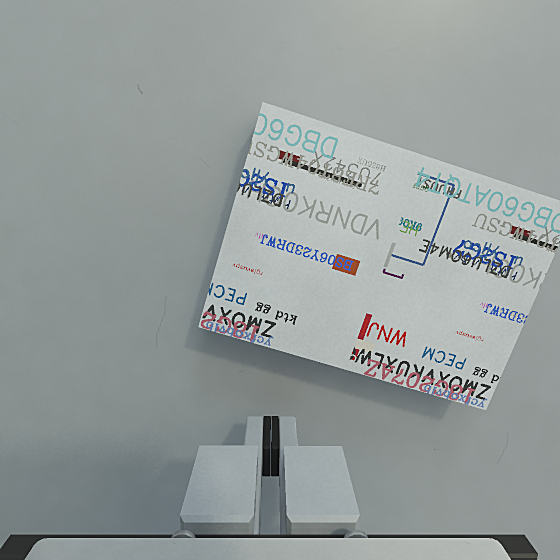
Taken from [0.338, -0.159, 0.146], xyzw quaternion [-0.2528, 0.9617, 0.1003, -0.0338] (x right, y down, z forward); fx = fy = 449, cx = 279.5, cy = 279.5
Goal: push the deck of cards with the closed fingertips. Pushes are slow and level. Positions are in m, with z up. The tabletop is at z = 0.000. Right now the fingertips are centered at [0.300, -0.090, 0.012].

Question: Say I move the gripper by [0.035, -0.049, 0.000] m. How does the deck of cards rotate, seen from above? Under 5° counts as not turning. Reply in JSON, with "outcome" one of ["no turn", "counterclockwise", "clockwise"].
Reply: {"outcome": "clockwise"}

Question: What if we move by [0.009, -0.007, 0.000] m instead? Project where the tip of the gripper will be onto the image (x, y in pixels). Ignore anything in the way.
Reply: [257, 399]

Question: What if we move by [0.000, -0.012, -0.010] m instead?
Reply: [287, 386]

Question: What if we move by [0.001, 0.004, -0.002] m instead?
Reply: [262, 432]
